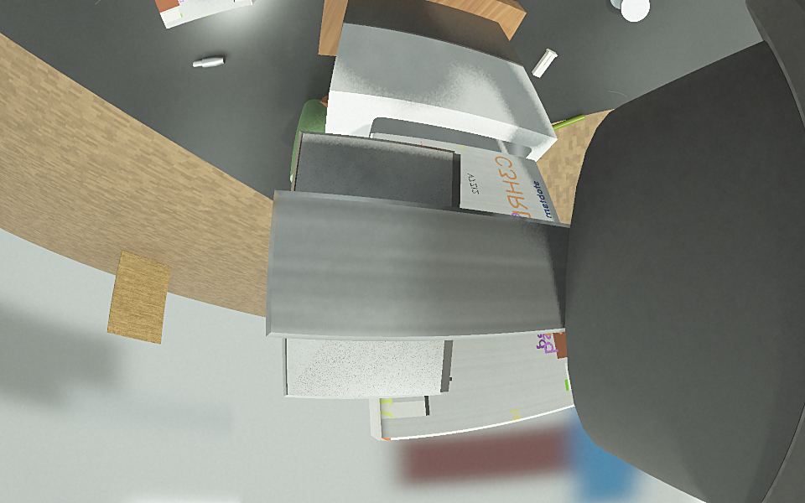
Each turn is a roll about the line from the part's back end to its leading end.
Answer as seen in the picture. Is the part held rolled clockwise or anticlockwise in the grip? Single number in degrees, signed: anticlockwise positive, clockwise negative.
2

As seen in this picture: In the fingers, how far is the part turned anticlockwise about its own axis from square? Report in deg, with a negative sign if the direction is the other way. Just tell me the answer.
2

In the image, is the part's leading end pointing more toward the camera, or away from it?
away
